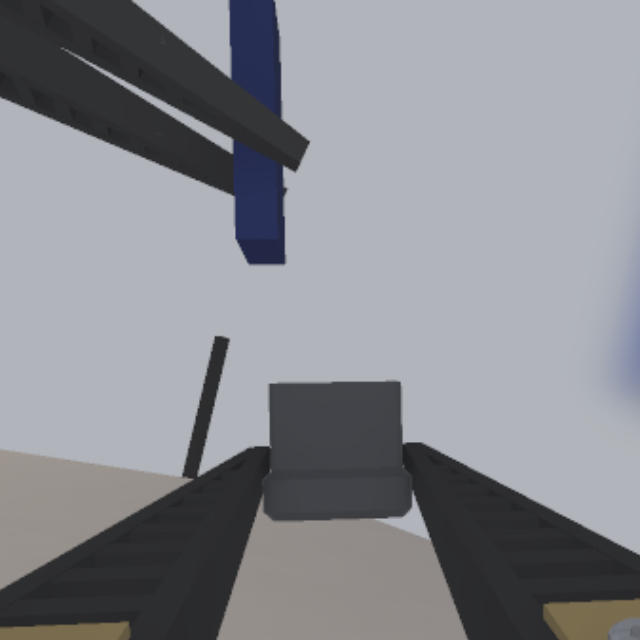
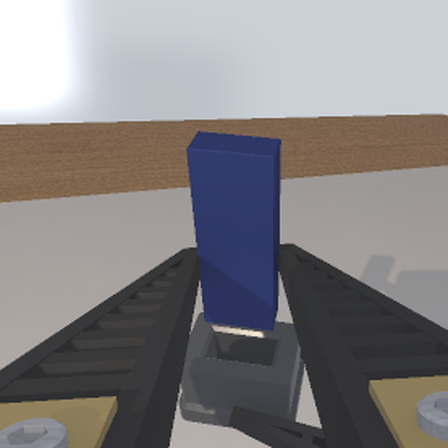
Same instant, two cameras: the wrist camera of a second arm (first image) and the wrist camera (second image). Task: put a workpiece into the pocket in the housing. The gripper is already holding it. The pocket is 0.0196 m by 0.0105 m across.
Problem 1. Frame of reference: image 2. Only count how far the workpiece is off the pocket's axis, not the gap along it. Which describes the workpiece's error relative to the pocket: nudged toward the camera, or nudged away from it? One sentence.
It's nudged toward the camera.
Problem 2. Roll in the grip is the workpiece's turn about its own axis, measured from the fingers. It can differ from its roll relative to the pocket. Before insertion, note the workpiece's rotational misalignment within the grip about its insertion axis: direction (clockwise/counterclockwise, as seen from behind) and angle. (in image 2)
Clockwise, 15°
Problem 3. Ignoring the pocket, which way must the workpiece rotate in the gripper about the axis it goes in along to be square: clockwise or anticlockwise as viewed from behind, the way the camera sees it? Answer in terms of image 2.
anticlockwise
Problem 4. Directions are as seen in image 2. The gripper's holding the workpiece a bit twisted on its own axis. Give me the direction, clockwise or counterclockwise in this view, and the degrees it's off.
Clockwise, 15°
